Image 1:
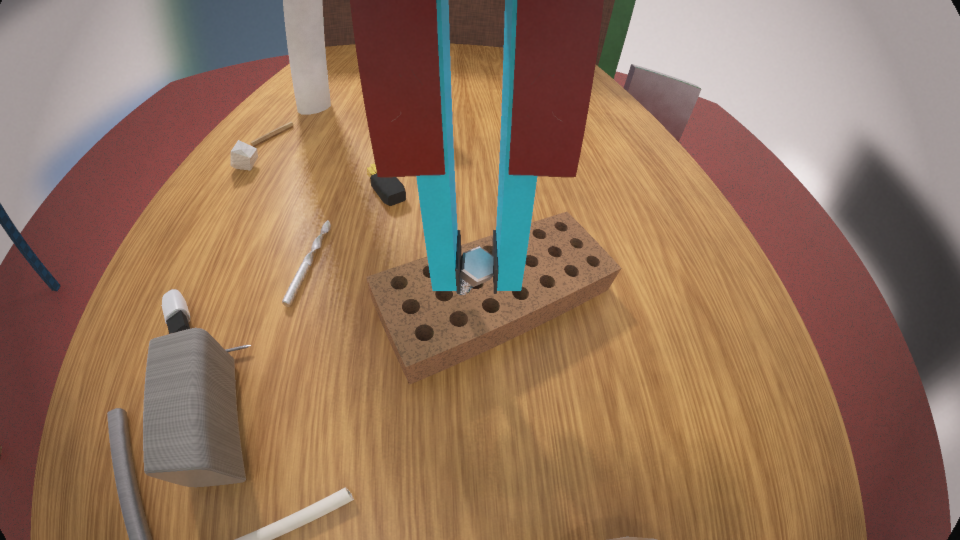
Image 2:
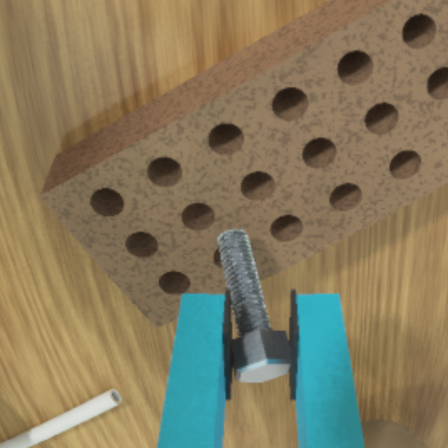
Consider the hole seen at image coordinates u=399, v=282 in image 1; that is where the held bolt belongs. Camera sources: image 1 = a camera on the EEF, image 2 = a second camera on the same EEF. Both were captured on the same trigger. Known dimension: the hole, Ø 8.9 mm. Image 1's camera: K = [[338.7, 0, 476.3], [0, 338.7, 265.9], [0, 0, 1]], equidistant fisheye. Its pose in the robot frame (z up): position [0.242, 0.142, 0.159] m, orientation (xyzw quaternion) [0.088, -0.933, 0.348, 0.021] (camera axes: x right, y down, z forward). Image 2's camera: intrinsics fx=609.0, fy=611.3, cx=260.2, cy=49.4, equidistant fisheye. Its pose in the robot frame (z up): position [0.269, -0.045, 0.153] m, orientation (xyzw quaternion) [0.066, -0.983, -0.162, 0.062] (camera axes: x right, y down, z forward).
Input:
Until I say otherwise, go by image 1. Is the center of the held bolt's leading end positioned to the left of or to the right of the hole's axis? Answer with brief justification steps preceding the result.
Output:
Tip at (461, 287), hole at (399, 282)
Gap along the axis ≈ 7.8 mm
Pushed straight in, it lands at (460, 296)
Its miss has a component of 61.7 px to the right
Scale that way ≈ 2.0 px/mm
Offset = 61.7 / 2.0 = 30.8 mm
Answer: right

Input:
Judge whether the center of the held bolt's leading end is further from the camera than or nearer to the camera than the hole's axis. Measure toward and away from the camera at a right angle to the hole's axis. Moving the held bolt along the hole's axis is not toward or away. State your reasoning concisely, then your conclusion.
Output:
Image 1: tip at (461, 287), hole at (399, 282)
Image 2: tip at (232, 236), hole at (107, 202)
Let g be the gap along the axis, d the offset away from image 1's camera, and s the offset to the right in image 1
s ≈ 30.8 mm
In image 1 it looks -6.1 mm out along the axis: 0.61 g + 0.78 d - 0.11 s = -6.1
In image 2 it looks 1.7 mm out along the axis: 0.56 g - 0.76 d - 0.32 s = 1.7
Solving: g = 7.7 mm, d = -9.5 mm
Answer: nearer

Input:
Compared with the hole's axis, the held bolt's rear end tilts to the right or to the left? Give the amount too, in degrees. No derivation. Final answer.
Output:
right, 5°

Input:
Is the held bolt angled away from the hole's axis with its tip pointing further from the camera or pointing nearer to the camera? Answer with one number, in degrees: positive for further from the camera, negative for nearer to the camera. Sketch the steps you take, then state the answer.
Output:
Tip at (461, 287)
30 mm back along its center line: (475, 268)
If it were straight, that would be at (466, 243)
The difference has a component of 21.4 px nearer to the camera
At about 1.87 px/mm, that's 21.4 / 1.87 = 11.4 mm
Its rear end leans asin(11.4 / 30) = 22° that way, so its tip points further from the camera
Answer: 22
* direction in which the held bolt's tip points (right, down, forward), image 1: [-0.22, 0.30, 0.93]
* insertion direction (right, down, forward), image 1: [-0.10, 0.65, 0.76]
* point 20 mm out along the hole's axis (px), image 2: (97, 250)
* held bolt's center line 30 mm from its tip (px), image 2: (258, 346)
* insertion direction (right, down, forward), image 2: [-0.10, -0.33, 0.94]
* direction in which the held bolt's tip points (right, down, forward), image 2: [-0.22, -0.65, 0.73]
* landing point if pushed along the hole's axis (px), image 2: (230, 219)

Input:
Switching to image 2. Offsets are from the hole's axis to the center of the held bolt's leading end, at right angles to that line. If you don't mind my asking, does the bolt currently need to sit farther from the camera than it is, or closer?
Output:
closer

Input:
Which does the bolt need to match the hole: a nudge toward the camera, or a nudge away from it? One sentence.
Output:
It needs a nudge toward the camera.

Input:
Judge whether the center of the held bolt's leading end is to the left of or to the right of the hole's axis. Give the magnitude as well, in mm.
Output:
right, 32.1 mm

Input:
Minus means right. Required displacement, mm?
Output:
32.1 mm
